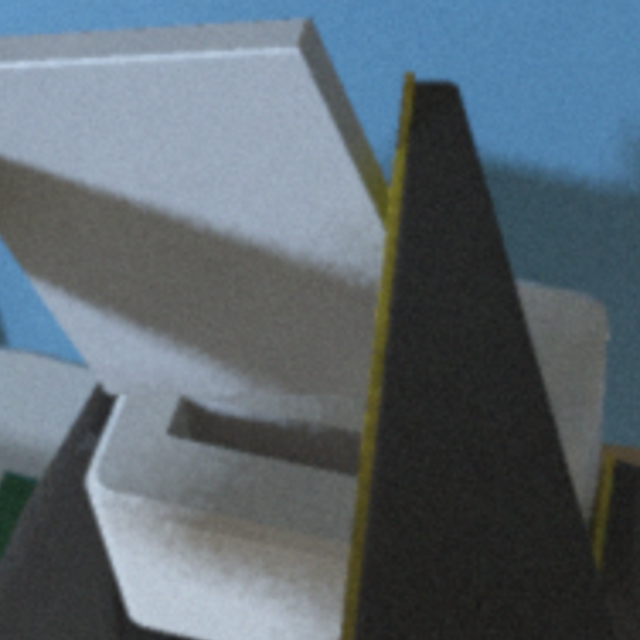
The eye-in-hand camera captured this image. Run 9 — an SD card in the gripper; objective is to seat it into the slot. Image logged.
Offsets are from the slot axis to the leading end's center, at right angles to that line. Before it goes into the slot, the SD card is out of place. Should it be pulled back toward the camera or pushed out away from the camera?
Pushed out
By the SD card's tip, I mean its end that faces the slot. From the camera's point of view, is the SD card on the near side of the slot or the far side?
The near side.
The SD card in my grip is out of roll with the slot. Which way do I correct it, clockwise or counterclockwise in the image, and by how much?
Clockwise, by 3.6°.
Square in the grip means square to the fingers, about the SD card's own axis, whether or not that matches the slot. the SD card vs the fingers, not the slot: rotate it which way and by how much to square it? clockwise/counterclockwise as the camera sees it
counterclockwise, 6.6°
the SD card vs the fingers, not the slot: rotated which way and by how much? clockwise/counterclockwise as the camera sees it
clockwise, 6.6°
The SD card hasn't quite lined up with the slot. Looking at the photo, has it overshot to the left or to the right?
It has overshot to the left.
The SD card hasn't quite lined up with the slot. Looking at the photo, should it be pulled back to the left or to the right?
It should be pulled back to the right.
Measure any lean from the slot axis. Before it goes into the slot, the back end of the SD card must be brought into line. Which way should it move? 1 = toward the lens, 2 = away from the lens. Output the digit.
1
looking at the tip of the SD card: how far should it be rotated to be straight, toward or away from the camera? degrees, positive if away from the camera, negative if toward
+6.4°
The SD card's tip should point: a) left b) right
a
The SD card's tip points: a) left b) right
b
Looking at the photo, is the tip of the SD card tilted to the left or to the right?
To the right.
